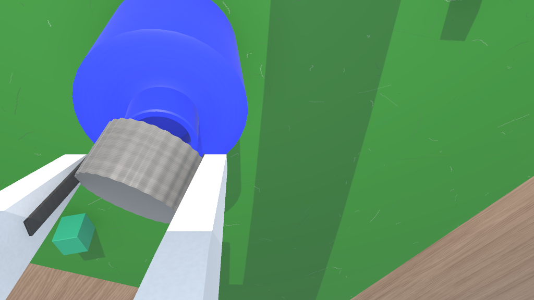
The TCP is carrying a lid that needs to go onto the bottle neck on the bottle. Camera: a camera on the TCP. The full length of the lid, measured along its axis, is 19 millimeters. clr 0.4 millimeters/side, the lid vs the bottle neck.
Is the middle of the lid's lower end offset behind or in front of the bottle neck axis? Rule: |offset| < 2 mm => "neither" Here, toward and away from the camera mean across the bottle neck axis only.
In front
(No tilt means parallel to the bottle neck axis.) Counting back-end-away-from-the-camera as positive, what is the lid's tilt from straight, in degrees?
29 degrees
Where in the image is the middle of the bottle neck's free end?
x=159, y=142
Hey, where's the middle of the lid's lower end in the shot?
x=158, y=150
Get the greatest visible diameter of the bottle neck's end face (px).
76
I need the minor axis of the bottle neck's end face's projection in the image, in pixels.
57
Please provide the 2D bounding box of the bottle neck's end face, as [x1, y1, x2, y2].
[121, 111, 196, 169]
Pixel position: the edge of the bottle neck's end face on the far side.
x=155, y=168
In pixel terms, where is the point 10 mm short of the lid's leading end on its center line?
x=144, y=176
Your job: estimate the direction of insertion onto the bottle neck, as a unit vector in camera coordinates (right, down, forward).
[-0.14, -0.62, 0.77]
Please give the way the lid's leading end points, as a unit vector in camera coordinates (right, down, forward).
[0.30, -0.83, 0.47]
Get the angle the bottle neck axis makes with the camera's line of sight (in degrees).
38
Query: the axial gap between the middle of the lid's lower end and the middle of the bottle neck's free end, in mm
14
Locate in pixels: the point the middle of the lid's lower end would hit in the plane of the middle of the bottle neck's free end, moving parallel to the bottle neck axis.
x=162, y=125
